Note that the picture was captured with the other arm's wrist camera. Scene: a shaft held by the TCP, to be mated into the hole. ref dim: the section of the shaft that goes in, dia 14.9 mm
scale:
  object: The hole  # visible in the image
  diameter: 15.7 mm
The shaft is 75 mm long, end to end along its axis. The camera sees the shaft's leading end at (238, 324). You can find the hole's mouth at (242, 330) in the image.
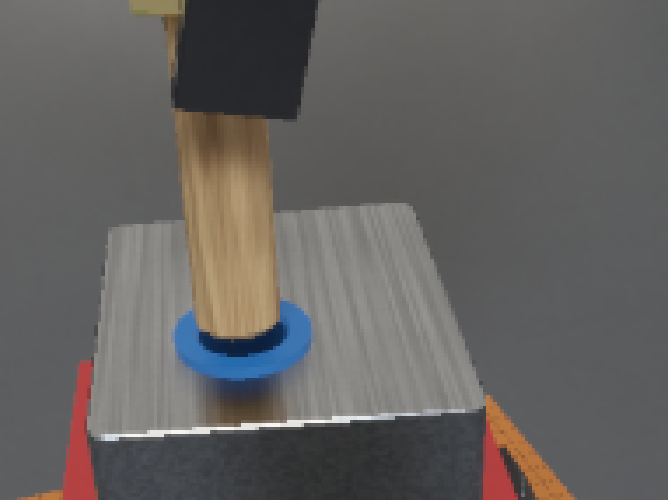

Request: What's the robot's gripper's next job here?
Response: Tilt the shaft's upper end 4.7° to the near side, pivoting on its tip. Move the shaft 1 mm right and 5 mm to the far side. Then guide it straight in.
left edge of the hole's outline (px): (199, 333)
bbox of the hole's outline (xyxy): [199, 307, 285, 353]
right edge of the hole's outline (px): (285, 326)
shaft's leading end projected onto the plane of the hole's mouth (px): (240, 344)
